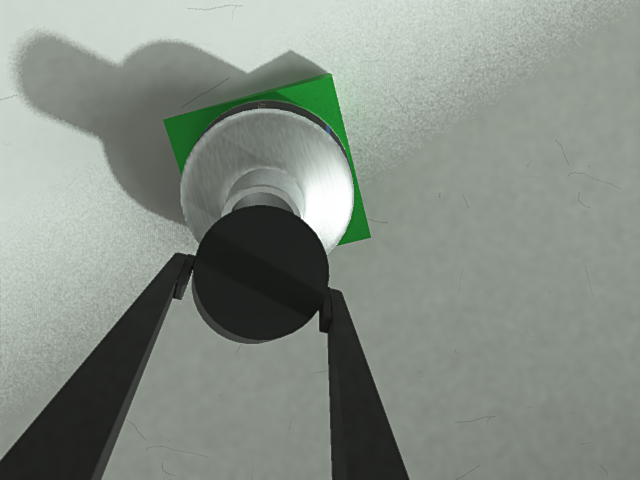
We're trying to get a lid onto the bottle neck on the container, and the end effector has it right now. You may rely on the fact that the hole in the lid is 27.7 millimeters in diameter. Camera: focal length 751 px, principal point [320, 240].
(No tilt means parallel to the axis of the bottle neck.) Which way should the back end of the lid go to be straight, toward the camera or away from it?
Away from the camera, by 31°.
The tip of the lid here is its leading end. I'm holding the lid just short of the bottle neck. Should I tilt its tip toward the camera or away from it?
Toward the camera.
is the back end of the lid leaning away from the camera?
no
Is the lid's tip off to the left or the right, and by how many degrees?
The left, 4°
